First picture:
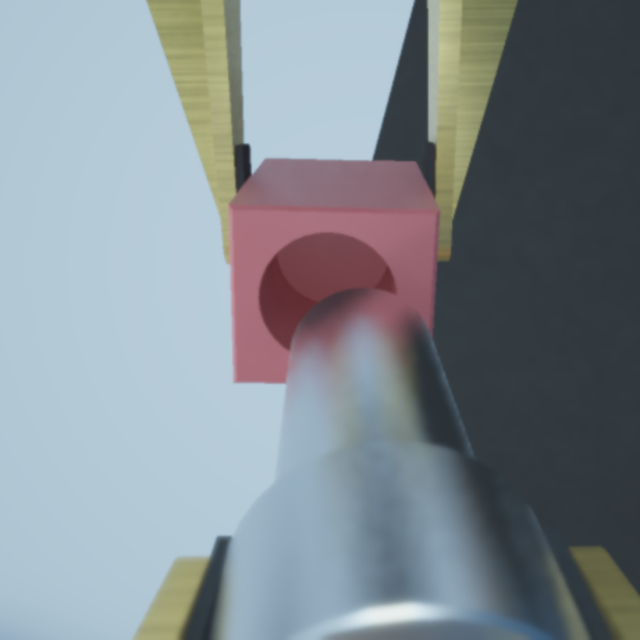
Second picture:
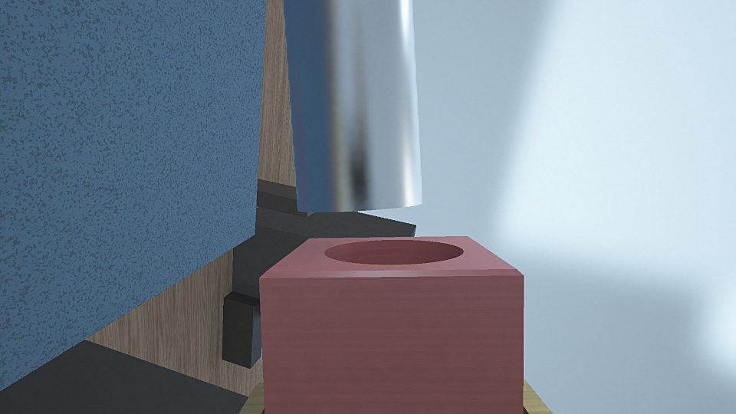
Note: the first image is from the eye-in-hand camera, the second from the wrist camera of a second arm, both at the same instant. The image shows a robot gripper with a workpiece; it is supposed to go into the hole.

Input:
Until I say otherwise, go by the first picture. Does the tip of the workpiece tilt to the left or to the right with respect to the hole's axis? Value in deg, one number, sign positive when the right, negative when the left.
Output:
-2
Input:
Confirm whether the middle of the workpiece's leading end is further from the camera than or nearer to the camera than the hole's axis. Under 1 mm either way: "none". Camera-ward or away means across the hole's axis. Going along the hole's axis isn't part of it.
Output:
Further
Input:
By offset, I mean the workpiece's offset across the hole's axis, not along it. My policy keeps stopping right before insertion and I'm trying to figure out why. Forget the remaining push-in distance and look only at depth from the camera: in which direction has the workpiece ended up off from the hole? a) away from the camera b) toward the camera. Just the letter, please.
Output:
a
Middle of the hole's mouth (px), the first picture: (328, 299)
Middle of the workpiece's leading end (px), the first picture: (362, 355)
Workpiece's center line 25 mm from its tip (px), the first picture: (370, 433)
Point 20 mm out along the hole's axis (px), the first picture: (323, 345)
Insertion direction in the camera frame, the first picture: [-0.01, -0.29, 0.96]
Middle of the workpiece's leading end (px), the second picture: (360, 206)
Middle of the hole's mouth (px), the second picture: (393, 250)
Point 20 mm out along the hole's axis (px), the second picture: (391, 135)
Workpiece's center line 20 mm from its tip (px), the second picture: (354, 101)
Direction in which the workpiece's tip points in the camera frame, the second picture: [0.06, 1.00, 0.07]
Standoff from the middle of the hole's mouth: 7 mm
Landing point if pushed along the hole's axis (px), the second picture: (361, 244)
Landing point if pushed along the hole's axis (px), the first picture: (361, 338)
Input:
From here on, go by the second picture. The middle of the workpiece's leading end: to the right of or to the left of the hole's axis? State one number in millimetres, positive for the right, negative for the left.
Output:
-6
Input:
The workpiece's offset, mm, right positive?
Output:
-6 mm
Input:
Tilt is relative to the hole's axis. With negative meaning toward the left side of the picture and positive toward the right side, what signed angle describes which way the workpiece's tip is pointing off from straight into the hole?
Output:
+2°
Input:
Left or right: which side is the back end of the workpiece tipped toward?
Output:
Left
